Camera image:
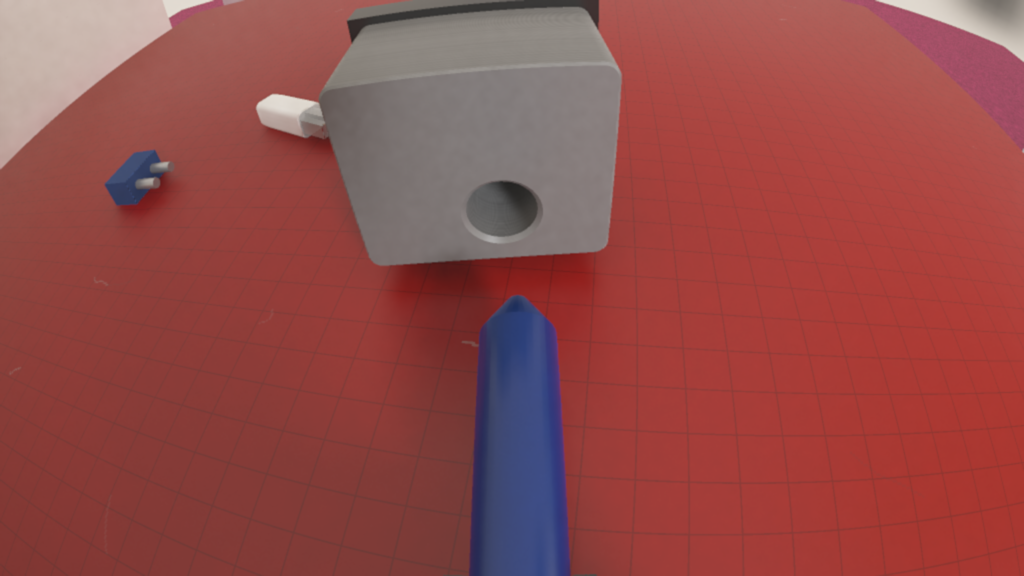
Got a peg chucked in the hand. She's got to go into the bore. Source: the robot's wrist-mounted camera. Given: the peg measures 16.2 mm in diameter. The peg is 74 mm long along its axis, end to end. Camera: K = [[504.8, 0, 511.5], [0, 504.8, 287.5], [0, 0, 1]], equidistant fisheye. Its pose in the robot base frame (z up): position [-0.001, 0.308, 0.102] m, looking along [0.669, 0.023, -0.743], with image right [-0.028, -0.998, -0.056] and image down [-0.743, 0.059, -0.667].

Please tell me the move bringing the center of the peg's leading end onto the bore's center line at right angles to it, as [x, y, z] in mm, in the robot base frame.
[0.0, 2.6, 5.9]
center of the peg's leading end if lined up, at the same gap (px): x=504, y=284

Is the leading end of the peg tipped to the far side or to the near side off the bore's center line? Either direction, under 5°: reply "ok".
ok

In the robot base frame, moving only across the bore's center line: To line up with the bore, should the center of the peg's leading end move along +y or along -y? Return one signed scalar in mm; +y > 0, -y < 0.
2.6
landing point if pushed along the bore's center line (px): x=513, y=230

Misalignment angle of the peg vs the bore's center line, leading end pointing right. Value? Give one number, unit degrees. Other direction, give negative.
2

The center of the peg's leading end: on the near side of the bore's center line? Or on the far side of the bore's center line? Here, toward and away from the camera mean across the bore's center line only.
far side
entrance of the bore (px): x=502, y=213
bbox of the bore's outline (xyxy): [465, 184, 537, 239]
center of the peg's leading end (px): x=517, y=302

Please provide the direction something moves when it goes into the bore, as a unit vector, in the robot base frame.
[1.00, 0.01, 0.00]
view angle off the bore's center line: 39°

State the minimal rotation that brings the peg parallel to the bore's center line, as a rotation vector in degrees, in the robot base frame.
[0, -1, 2]
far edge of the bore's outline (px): x=503, y=239
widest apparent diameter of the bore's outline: 72 px
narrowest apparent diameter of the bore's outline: 55 px
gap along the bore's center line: 23.8 mm

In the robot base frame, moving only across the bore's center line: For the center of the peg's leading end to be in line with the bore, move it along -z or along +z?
+z
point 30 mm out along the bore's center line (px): x=504, y=307
